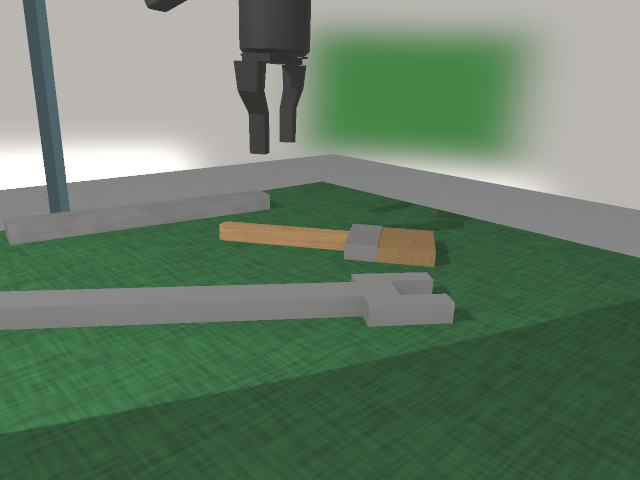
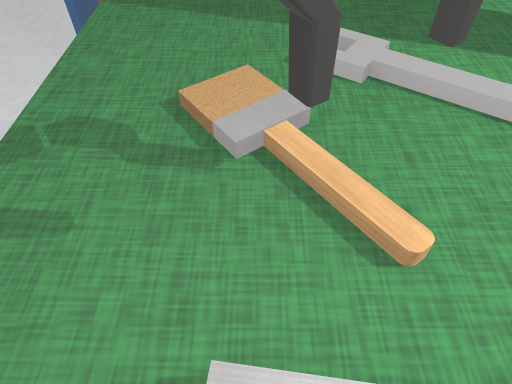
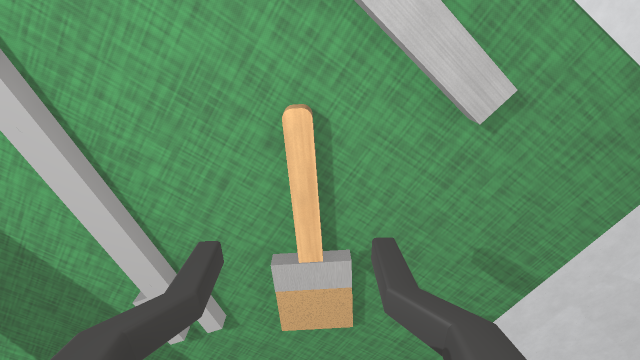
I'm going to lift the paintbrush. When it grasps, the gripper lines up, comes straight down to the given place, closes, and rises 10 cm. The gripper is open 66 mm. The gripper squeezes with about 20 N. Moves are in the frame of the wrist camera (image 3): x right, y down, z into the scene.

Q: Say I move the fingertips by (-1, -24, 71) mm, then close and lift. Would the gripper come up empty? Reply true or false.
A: false

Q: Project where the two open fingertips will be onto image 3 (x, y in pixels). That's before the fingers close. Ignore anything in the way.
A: (253, 192) and (351, 190)
